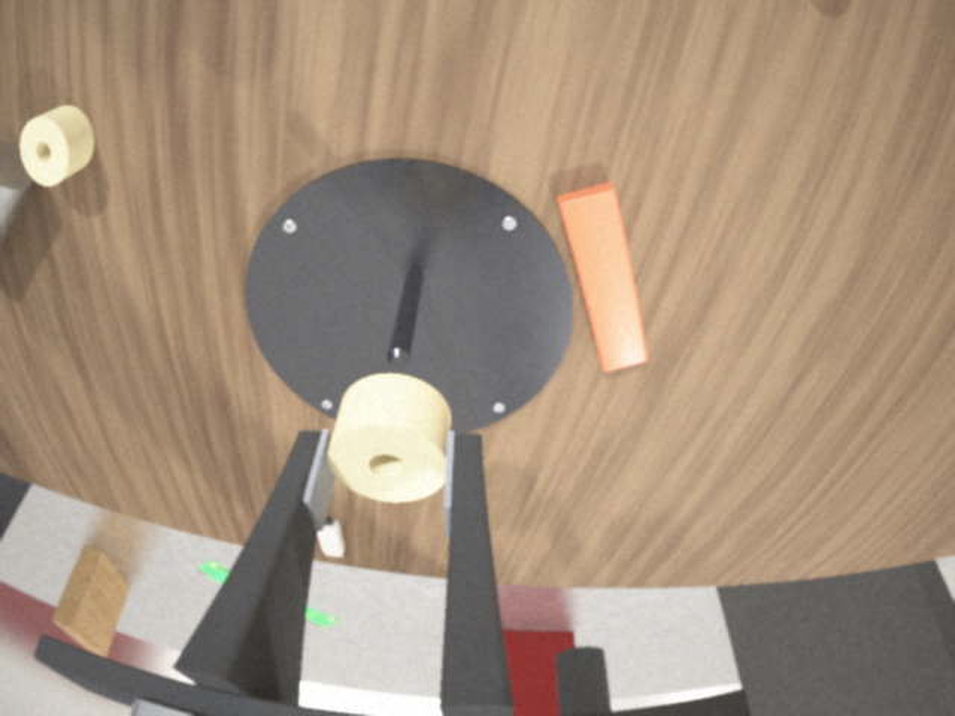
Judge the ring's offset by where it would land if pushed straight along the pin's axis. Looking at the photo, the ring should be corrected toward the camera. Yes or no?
No
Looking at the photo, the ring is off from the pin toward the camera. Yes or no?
Yes
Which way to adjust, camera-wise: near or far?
Far.
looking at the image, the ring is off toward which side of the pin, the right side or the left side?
the right side
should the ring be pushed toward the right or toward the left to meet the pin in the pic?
toward the left
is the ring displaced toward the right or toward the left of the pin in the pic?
toward the right
